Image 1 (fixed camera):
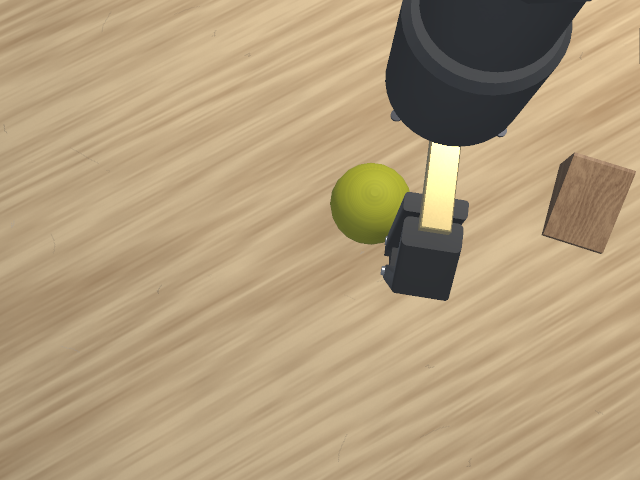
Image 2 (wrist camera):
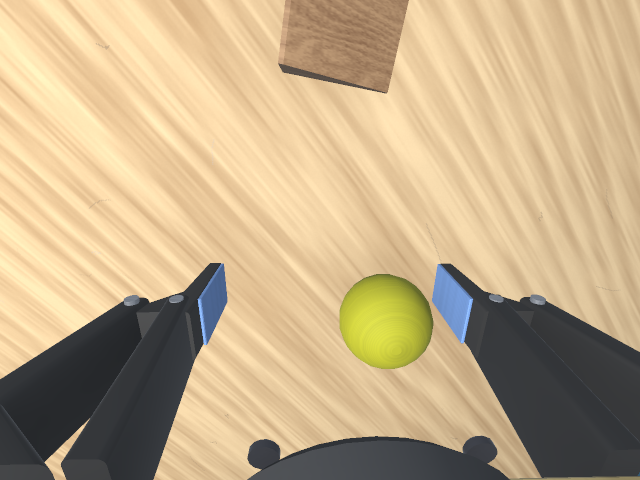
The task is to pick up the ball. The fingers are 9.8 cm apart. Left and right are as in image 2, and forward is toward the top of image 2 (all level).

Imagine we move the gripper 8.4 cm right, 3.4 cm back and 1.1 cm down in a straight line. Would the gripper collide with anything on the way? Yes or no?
Yes
